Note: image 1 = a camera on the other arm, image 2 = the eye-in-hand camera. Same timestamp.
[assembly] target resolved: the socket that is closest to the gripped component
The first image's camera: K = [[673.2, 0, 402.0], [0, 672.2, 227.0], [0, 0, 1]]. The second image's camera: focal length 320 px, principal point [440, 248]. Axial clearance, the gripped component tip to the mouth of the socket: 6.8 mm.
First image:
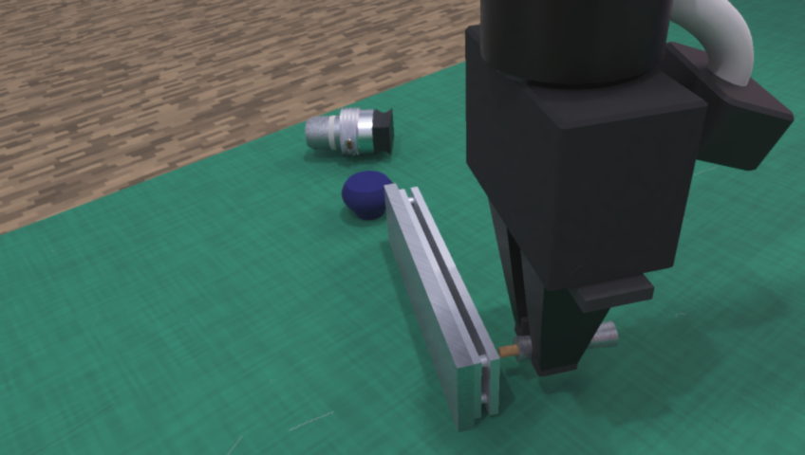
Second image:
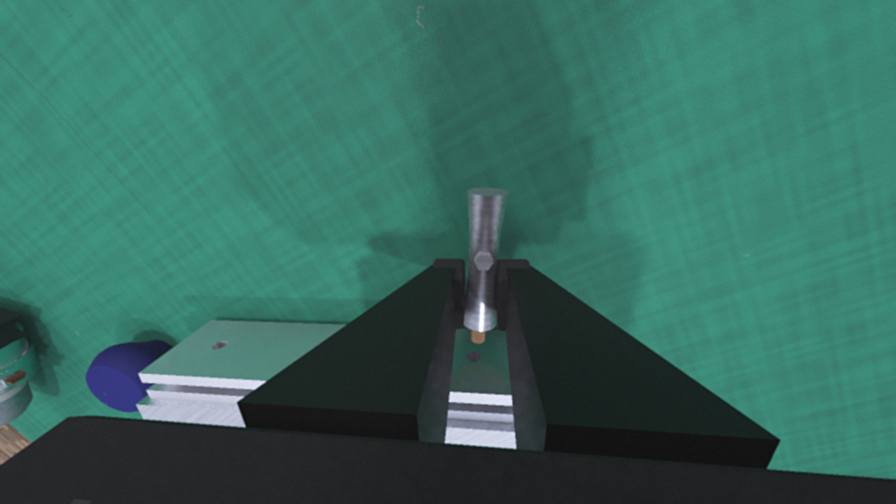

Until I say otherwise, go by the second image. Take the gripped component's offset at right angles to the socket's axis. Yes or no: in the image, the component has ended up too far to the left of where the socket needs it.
No

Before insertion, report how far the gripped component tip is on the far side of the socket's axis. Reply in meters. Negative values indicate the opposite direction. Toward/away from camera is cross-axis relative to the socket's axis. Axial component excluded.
0.0005

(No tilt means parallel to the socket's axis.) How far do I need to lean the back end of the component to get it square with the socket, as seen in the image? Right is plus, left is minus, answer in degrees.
-3°

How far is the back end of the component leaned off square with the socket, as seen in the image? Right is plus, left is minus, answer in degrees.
3°
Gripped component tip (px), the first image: [499, 352]
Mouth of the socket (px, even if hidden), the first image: [483, 352]
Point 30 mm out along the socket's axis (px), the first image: [549, 338]
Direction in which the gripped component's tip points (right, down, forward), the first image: [-0.98, 0.14, -0.10]
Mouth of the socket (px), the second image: [473, 356]
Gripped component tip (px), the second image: [477, 339]
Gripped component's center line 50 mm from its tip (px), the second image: [487, 193]
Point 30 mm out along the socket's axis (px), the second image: [473, 279]
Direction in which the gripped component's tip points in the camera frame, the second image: [-0.01, 0.93, 0.37]
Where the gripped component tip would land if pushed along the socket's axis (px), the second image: [477, 355]
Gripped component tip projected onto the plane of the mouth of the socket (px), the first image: [484, 355]
